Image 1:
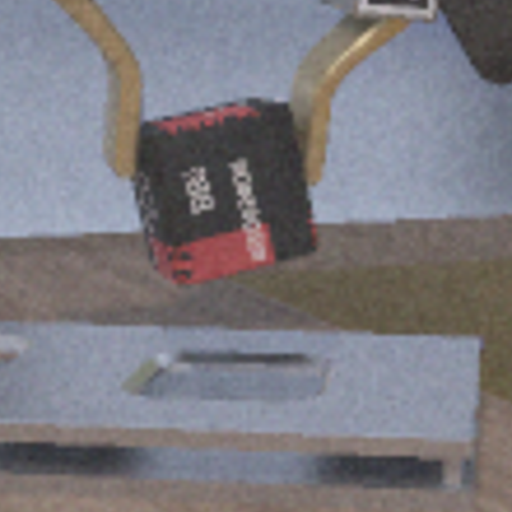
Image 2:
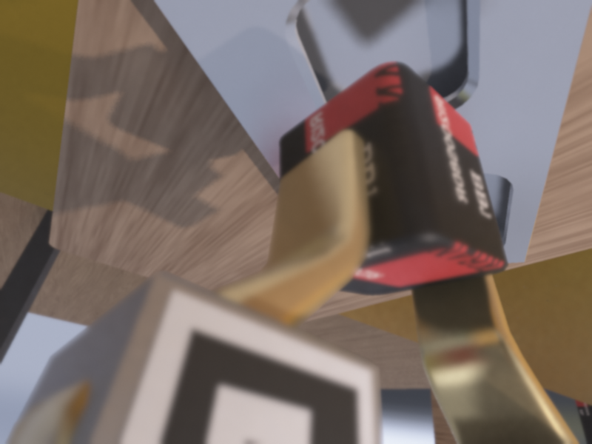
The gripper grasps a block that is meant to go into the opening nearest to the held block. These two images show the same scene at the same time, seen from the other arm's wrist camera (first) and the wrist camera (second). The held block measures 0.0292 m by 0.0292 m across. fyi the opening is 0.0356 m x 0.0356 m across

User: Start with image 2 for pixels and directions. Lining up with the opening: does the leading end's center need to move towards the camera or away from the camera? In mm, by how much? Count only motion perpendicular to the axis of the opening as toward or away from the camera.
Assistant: towards, 0.6 mm
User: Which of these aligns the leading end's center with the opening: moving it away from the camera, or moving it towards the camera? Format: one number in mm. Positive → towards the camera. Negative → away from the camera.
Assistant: 0.6
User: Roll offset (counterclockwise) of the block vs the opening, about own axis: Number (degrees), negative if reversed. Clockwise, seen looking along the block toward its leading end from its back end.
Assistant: 25
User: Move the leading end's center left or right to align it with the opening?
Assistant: right
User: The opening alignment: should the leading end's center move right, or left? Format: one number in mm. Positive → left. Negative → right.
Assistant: -2.5
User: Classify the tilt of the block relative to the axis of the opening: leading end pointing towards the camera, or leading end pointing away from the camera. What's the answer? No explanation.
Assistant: towards
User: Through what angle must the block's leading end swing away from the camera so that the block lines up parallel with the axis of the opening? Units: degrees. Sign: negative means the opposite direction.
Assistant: 11
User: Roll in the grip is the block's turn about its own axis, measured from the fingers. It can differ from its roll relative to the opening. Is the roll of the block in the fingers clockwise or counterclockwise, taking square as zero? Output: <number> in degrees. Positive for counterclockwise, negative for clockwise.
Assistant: -1
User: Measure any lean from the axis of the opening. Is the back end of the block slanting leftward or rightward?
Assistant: It slants rightward.
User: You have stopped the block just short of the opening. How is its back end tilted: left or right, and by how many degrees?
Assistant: Right, 6°
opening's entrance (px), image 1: [233, 374]
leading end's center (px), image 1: [234, 259]
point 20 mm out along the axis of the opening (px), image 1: [232, 275]
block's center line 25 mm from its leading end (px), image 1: [206, 135]
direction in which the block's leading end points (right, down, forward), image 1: [0.19, 0.95, 0.26]
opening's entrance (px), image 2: [384, 62]
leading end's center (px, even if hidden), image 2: [372, 135]
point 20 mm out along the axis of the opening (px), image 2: [385, 122]
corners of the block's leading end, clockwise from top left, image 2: [275, 141], [392, 54], [472, 129], [361, 182]
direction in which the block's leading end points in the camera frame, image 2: [-0.03, -0.93, 0.38]
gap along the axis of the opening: 22.8 mm
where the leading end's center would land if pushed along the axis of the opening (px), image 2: [373, 65]
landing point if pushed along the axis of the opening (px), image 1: [235, 371]
